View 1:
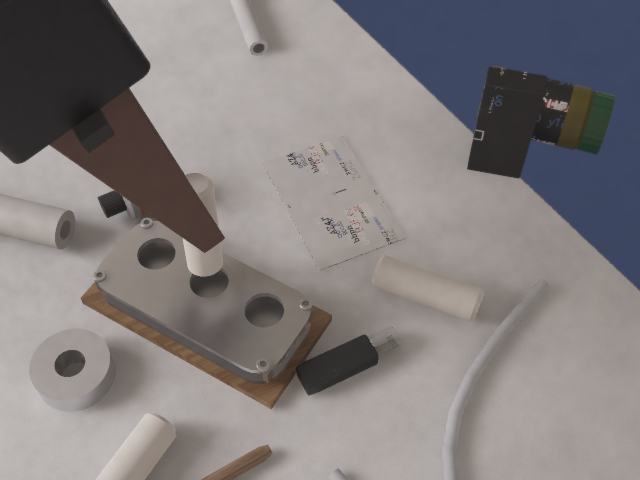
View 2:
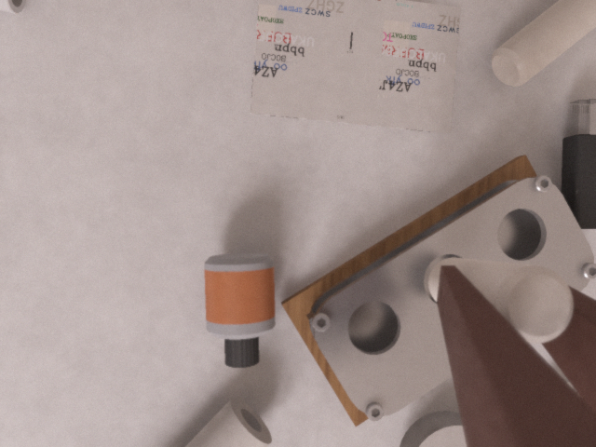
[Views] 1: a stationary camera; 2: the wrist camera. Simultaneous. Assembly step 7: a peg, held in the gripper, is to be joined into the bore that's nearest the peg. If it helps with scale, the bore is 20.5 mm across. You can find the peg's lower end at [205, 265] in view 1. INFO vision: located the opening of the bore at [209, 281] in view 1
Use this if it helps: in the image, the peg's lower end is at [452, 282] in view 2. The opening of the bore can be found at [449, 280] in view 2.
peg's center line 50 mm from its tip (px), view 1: [195, 195]
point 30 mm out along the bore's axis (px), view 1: [202, 248]
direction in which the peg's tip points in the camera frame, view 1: [-0.01, 0.67, 0.75]
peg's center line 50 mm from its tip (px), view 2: [521, 300]
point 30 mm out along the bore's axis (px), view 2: [491, 294]
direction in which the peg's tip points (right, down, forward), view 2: [0.00, 0.04, 1.00]
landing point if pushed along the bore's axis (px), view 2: [440, 278]
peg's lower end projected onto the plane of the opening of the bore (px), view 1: [207, 275]
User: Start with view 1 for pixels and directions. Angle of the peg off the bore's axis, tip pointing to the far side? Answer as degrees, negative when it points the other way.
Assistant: -7
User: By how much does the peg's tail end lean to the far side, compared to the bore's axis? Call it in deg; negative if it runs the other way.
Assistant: 7
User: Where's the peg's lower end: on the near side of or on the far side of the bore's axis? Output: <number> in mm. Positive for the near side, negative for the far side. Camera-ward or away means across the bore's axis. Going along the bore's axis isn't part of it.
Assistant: -3.5
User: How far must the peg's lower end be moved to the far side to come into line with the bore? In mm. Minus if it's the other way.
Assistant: -3.5
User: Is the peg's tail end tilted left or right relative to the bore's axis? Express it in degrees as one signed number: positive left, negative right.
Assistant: -2
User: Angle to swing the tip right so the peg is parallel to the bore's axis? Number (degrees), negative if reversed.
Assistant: 2
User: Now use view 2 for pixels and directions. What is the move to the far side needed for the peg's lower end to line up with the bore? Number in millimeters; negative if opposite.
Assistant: 3.5
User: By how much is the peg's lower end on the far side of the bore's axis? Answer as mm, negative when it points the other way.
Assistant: -3.5
